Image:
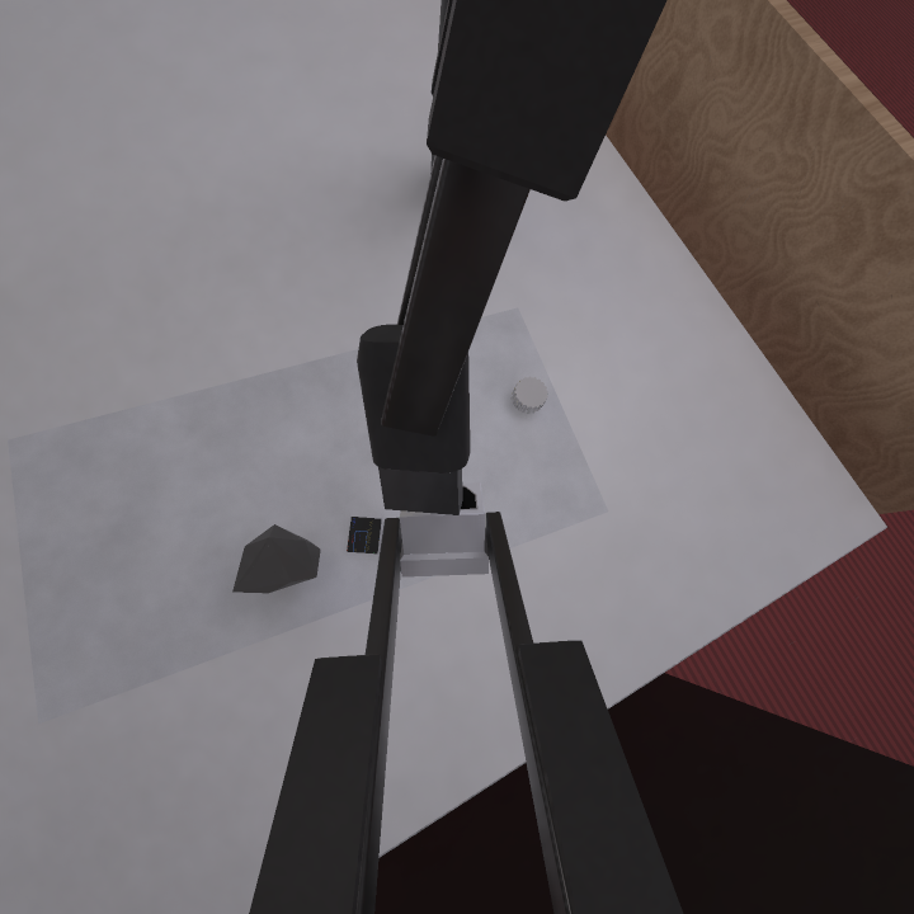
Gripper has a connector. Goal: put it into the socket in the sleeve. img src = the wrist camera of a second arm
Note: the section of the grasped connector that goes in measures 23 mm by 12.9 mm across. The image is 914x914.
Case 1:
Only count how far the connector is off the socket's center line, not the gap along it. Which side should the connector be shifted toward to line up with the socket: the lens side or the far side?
the far side

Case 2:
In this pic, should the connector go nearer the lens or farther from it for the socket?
Farther

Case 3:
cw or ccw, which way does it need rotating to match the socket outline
ccw

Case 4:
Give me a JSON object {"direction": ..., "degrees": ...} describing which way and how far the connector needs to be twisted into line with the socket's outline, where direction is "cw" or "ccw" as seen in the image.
{"direction": "ccw", "degrees": 11}

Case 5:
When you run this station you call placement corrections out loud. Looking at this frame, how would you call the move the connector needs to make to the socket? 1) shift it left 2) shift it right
2
